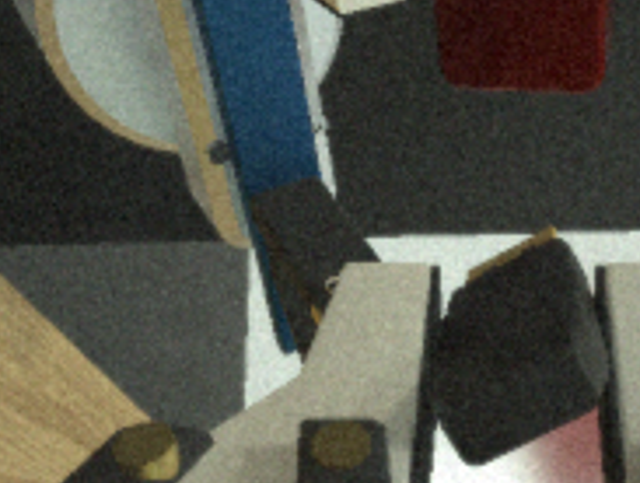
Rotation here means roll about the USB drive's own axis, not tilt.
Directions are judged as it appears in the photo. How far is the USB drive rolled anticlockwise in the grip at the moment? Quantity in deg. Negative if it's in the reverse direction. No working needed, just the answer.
29
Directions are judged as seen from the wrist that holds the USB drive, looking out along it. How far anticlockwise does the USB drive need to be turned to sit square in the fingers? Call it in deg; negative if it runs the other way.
-29
